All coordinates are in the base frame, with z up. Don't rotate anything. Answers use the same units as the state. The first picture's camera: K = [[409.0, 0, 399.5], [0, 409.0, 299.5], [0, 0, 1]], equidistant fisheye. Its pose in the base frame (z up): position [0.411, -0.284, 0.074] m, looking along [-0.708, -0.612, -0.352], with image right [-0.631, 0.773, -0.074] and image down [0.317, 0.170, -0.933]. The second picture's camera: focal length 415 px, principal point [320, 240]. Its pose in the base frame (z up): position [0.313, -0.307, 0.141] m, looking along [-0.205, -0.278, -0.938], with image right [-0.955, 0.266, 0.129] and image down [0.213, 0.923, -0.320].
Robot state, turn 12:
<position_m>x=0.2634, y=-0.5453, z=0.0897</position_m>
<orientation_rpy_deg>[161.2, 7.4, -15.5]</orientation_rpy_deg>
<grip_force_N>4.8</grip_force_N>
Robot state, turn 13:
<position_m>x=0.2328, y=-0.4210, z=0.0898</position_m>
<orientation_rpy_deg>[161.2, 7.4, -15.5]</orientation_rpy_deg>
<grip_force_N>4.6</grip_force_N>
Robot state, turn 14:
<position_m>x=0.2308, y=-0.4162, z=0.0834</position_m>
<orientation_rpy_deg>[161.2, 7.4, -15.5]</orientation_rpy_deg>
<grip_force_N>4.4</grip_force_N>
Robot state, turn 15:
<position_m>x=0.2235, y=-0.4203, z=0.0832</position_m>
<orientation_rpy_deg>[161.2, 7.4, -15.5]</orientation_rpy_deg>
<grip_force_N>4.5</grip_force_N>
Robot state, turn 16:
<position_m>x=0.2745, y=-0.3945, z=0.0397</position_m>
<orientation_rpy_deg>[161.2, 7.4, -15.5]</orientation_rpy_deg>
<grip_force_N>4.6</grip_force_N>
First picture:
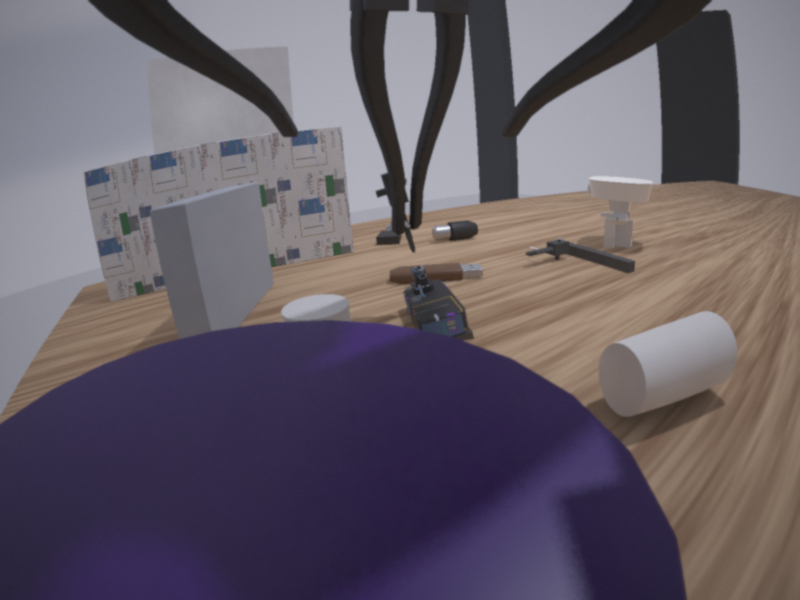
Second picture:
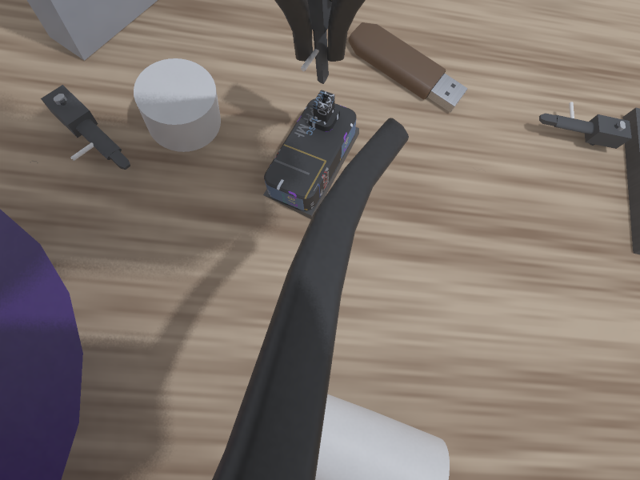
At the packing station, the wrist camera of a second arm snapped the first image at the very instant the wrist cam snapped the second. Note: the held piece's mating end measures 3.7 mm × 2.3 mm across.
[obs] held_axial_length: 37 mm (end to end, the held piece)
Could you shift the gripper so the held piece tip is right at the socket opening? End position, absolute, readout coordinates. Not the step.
x=0.2735, y=-0.3936, z=0.0320

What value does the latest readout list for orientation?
[161.2, 7.4, -15.5]
